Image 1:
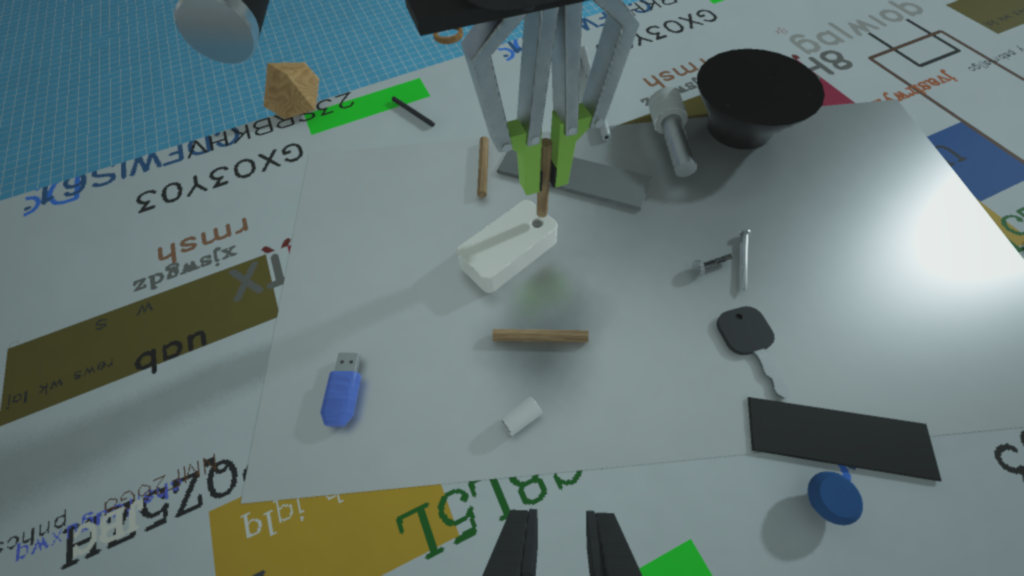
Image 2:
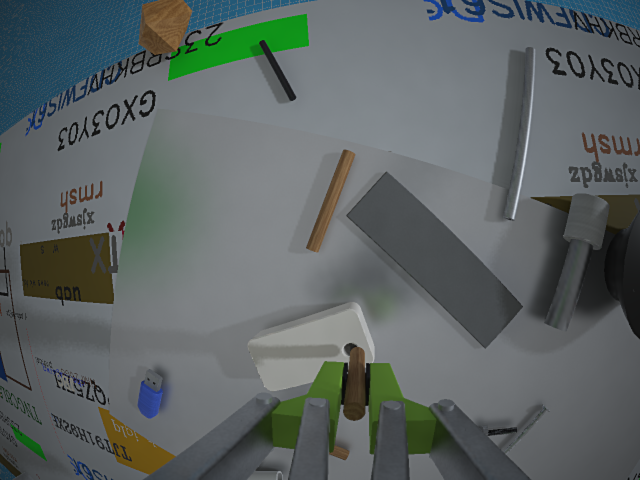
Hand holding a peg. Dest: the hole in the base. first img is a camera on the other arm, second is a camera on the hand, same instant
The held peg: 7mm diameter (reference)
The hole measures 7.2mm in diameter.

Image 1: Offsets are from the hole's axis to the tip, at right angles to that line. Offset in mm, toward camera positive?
-2.3 mm
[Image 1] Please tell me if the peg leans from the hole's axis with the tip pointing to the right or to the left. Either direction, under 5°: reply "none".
none
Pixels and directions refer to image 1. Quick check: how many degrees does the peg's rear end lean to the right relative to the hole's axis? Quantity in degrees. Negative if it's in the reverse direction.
1
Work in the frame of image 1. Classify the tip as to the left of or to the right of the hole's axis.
right
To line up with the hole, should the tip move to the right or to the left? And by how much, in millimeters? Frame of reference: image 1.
left, 3.1 mm
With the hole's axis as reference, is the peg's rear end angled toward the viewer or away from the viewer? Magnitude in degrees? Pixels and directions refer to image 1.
away, 2°
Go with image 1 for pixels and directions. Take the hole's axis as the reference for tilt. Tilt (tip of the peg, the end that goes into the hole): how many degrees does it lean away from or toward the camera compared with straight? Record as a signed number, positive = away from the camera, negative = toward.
-2°
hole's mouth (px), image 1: [536, 222]
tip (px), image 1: [541, 213]
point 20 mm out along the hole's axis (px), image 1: [537, 201]
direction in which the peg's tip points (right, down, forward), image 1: [0.02, 0.54, 0.84]
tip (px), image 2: [357, 353]
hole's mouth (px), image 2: [350, 350]
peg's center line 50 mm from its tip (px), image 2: [354, 403]
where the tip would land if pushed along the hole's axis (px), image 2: [358, 349]
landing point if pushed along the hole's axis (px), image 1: [541, 220]
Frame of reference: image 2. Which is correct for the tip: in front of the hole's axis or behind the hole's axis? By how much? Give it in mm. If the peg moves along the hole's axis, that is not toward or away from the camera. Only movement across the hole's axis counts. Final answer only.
in front, 1.4 mm
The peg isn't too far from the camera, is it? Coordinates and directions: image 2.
No, it isn't.
